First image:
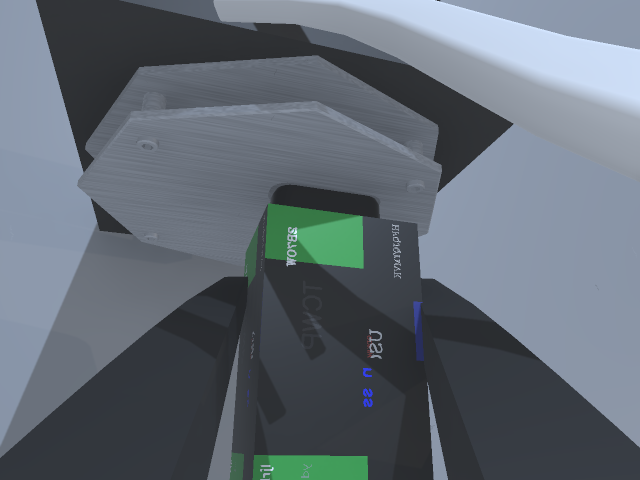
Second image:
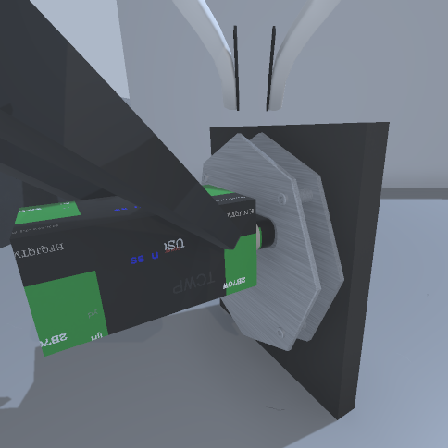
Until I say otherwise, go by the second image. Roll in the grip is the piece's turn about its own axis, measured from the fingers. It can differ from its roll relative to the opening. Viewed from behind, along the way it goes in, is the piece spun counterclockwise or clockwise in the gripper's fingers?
clockwise
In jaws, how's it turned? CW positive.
+17°
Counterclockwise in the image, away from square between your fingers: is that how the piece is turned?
No
